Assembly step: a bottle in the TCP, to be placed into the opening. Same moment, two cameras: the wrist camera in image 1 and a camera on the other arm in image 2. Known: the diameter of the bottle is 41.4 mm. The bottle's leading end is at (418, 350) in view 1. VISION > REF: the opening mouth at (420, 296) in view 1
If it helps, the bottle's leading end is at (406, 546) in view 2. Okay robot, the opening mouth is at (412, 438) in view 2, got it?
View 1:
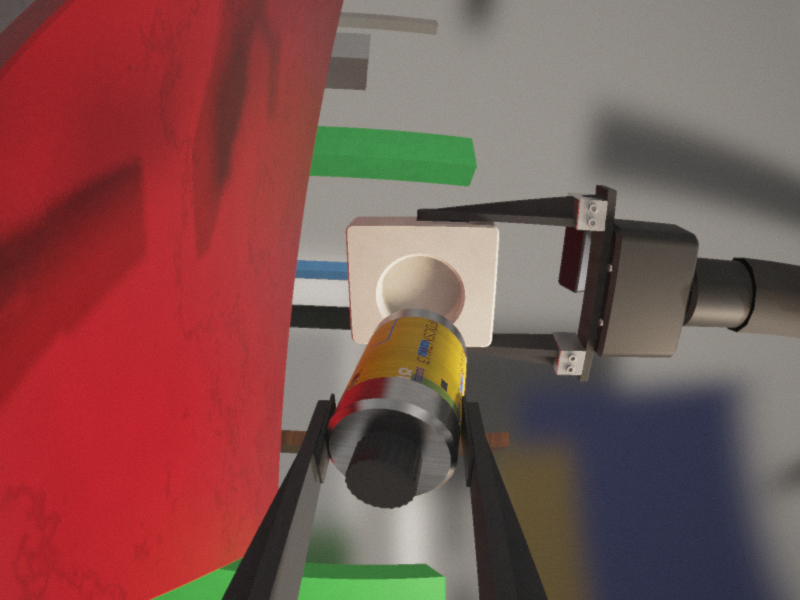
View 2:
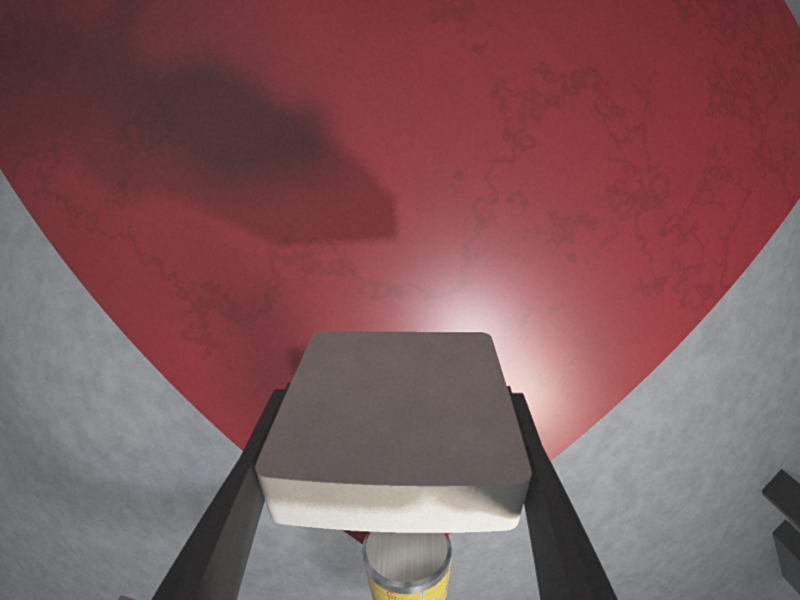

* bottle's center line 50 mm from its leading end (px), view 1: (397, 424)
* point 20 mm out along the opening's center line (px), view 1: (419, 310)
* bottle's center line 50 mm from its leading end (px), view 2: (408, 587)
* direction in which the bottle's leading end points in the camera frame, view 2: [-0.03, -0.88, -0.48]
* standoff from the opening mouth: 68 mm
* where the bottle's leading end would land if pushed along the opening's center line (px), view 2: (406, 441)
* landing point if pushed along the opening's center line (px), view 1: (423, 293)

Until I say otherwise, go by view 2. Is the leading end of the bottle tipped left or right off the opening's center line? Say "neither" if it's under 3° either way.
neither

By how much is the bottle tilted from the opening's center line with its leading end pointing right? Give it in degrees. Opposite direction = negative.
-1

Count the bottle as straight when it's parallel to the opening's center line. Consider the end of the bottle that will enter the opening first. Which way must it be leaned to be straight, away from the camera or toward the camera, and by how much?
Away from the camera, 5°

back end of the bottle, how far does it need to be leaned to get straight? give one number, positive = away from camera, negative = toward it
-5°

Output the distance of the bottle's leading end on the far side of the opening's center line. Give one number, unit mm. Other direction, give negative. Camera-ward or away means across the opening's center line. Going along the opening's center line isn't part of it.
-2

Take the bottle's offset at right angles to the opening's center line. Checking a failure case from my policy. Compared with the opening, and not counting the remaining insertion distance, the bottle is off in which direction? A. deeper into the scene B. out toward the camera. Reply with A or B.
B
